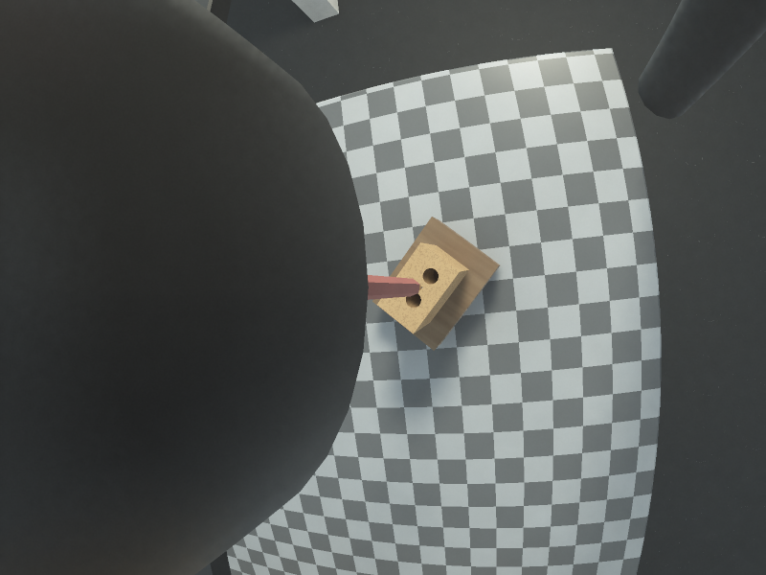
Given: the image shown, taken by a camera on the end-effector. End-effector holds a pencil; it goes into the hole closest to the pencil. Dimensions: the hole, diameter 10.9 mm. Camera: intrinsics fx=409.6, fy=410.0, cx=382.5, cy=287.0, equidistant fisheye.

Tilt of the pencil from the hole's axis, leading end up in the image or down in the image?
down

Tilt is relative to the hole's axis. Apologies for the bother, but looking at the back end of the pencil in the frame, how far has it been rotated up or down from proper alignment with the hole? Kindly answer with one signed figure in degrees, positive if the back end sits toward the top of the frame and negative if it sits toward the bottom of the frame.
+4°

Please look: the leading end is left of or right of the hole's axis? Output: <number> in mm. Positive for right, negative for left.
+3

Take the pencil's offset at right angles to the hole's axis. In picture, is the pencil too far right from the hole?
Yes

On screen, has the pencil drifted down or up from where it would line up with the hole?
Down

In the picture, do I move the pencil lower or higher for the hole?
Move it higher in the picture.
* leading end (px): (421, 287)
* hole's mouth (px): (430, 276)
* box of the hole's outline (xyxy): [422, 268, 438, 284]
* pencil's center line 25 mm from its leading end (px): (410, 287)
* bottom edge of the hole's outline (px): (430, 284)
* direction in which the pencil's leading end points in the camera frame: [0.32, 0.00, 0.95]

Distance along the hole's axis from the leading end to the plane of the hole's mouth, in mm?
Can't tell exactly when looking along the axis: roughly 33 to 61 mm. A look from the side would settle it.
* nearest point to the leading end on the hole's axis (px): (416, 278)
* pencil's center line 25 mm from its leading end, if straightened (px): (410, 290)
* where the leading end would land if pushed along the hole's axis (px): (434, 283)
